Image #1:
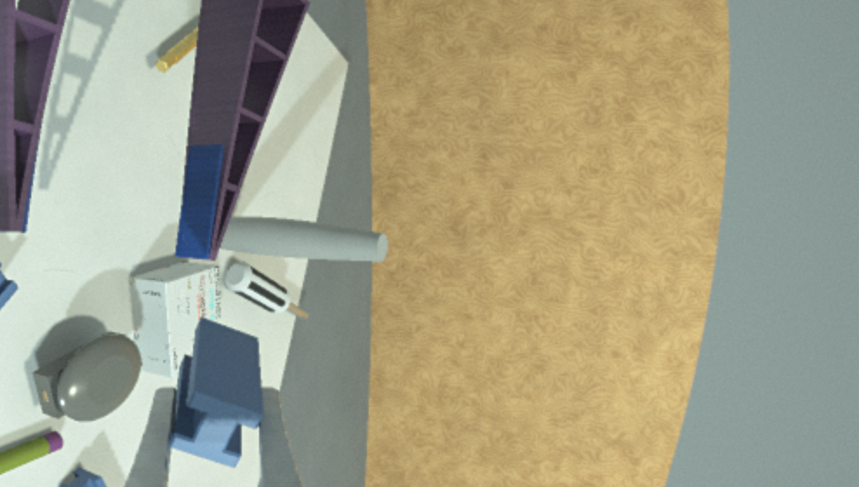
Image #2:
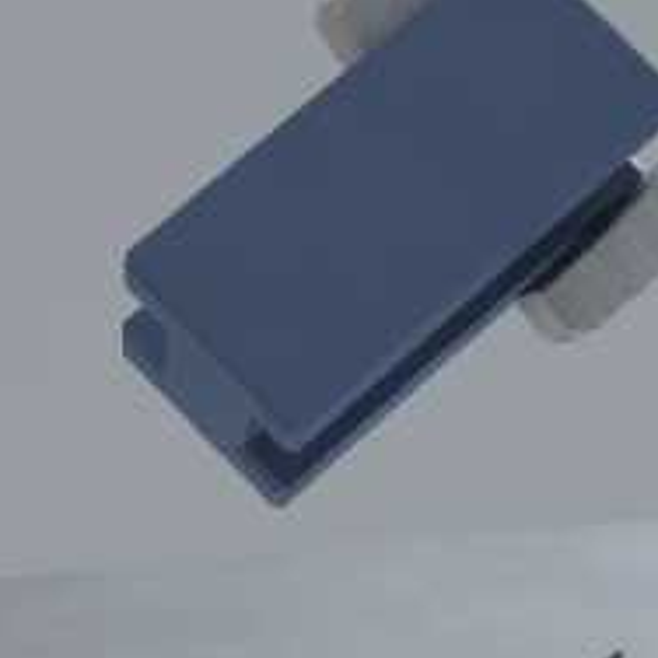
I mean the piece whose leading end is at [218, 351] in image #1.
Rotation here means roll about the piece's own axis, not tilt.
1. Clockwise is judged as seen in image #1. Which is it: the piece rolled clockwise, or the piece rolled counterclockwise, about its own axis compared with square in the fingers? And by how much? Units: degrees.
22.8° clockwise
